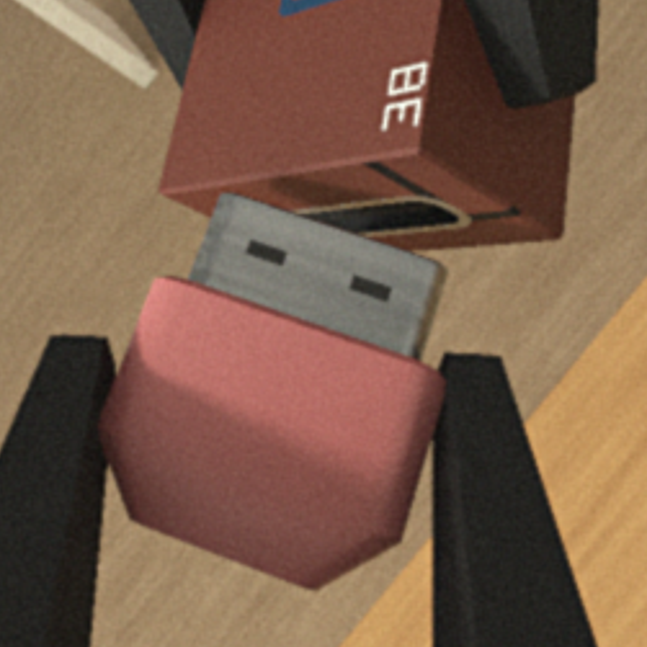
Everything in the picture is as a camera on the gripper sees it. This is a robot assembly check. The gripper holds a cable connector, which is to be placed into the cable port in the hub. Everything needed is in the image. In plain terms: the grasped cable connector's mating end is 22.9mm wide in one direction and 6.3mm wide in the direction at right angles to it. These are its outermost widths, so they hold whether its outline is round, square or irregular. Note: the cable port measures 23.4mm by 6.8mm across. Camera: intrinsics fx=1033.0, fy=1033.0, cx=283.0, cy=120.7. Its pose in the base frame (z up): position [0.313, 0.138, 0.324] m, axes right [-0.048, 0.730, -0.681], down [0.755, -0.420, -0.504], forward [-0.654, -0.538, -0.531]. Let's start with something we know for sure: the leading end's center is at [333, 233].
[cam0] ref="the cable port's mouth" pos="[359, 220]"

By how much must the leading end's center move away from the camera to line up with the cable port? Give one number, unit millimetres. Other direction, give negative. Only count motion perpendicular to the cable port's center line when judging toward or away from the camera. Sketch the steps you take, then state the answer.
Leading end at [333, 233], cable port at [359, 220]
Gap along the axis ≈ 4.7 mm
Pushed straight in, it lands at [341, 188]
Its miss has a component of 28.5 px closer to the camera
Scale that way ≈ 3.16 px/mm
Offset = 28.5 / 3.16 = 9.0 mm
Answer: 9.0

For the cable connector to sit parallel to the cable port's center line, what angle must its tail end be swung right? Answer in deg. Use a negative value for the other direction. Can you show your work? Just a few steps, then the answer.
Leading end at [333, 233]
30 mm back along its center line: [223, 552]
If it were straight, that would be at [273, 568]
The difference has a component of 53.2 px left
At about 11.68 px/mm, that's 53.2 / 11.68 = 4.6 mm
Its tail end leans asin(4.6 / 30) = 9° that way, so its leading end points right
Answer: 9

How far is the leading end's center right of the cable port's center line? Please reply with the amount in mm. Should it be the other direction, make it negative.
-2.4

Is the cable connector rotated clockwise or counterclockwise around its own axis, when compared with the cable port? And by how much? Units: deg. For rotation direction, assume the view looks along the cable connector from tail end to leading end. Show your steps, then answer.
Across its leading end, its midline runs from [221, 195] to [448, 272]
Matched to the cable port, that would run from [256, 226] to [424, 241]
So it's rolled about 44° clockwise
Answer: clockwise, 44 deg

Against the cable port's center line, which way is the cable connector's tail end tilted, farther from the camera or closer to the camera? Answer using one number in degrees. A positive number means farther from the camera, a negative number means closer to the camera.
3

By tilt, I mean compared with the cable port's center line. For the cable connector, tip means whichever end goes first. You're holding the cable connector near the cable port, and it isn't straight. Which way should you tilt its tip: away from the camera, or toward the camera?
away

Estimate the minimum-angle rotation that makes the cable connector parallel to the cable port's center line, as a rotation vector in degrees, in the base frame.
[2, 4, 8]

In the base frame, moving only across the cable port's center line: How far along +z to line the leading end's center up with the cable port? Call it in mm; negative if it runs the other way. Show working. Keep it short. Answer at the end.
Move right ≈ 2.4 mm, along [0.13, 0.69, -0.71]
Move farther from the camera ≈ 9.0 mm, along [-0.31, -0.66, -0.69]
z: 2.4 × -0.71 + 9.0 × -0.69 = -7.9 mm
Answer: -7.9

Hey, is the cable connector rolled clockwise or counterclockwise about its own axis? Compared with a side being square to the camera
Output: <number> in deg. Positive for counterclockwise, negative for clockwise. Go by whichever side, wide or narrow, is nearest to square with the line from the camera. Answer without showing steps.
3

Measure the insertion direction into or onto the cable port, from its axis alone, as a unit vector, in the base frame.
[-0.94, 0.31, 0.12]

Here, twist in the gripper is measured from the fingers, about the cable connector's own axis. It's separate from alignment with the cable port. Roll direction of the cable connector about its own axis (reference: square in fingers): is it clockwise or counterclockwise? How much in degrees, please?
counterclockwise, 2 deg

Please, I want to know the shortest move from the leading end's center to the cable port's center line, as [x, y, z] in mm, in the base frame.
[-2.4, -4.2, -7.9]

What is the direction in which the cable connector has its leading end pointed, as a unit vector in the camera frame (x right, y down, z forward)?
[0.33, -0.89, 0.32]

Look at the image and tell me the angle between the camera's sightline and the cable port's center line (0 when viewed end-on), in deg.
72 deg
